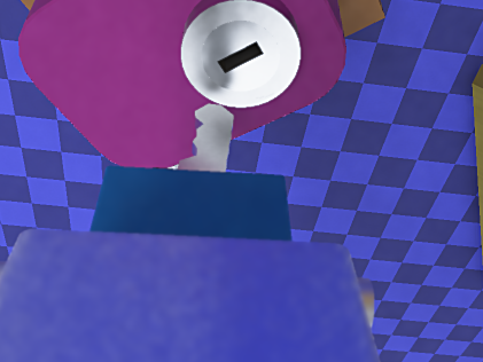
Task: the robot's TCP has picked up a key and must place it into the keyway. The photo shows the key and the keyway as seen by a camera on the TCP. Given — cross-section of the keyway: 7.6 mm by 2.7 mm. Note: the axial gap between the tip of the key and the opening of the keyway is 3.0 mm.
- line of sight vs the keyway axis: 32°

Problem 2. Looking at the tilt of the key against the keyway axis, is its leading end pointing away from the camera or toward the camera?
away

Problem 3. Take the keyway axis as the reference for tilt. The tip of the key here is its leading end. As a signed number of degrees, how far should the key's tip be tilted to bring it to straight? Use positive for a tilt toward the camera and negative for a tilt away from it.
+6°
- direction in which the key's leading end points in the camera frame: [0.08, -0.69, 0.72]

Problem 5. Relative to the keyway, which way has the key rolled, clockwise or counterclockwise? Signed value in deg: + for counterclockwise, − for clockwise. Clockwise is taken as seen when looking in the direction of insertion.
-34

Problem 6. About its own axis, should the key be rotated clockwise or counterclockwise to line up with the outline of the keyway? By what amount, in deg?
counterclockwise, 34°
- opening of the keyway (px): (240, 57)
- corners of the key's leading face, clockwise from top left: (208, 103), (220, 105), (220, 116), (208, 115)

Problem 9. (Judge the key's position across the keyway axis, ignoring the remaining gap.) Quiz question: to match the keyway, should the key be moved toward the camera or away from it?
Toward it

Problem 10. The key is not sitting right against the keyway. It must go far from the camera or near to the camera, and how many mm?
Near to the camera, by 8.7 mm.
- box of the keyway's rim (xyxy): [217, 40, 264, 73]

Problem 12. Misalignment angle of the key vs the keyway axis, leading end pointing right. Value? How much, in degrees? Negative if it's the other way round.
4

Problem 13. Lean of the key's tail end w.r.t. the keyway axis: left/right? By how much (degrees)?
left, 4°
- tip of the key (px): (214, 110)
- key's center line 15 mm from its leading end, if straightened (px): (210, 167)
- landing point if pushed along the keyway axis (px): (215, 99)
